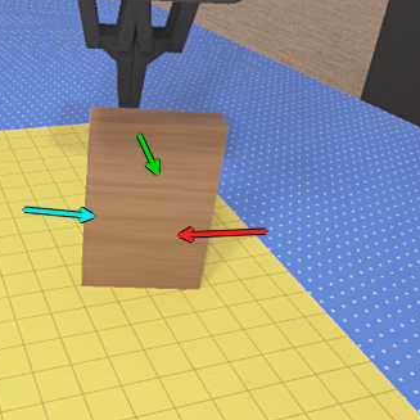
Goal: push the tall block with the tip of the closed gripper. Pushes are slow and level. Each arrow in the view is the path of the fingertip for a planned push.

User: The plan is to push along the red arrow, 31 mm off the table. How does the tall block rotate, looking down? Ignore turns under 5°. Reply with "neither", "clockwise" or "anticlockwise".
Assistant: neither

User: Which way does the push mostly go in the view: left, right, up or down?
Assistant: left
